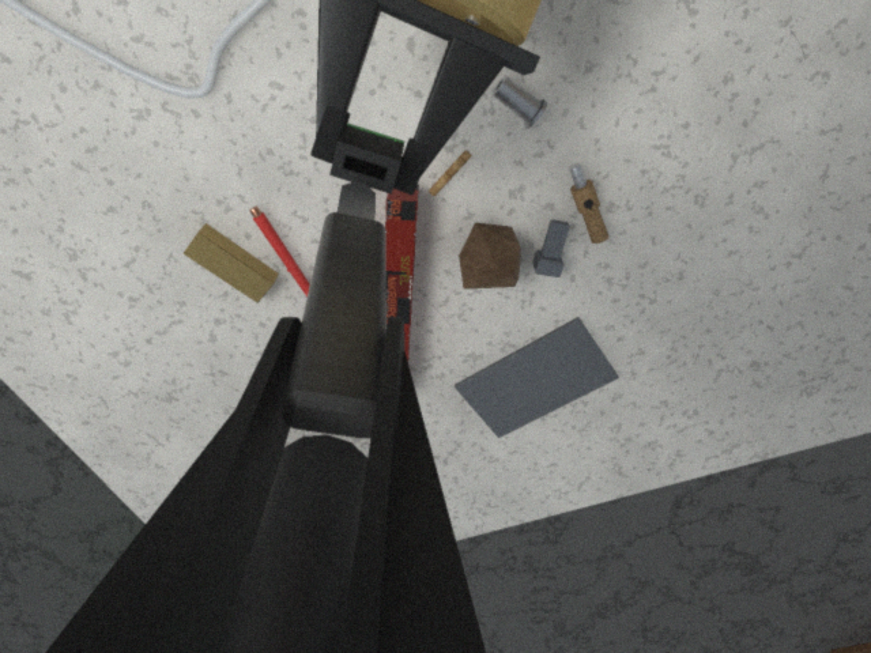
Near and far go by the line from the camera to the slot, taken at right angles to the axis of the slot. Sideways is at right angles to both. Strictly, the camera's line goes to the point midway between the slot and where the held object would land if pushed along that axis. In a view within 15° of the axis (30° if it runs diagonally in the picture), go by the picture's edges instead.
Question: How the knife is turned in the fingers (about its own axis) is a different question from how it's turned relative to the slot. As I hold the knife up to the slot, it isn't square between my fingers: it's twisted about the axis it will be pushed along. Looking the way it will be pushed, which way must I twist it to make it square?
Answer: Counterclockwise
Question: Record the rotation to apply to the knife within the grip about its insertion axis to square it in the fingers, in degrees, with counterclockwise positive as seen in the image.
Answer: +15°
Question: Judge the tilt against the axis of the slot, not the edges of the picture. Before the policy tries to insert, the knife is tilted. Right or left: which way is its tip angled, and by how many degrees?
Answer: Left, 4 degrees
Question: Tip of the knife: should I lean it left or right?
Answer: Right.
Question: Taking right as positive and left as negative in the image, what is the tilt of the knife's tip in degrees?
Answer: -4°
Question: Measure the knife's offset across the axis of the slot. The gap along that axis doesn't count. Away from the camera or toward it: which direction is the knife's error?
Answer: Away from the camera.
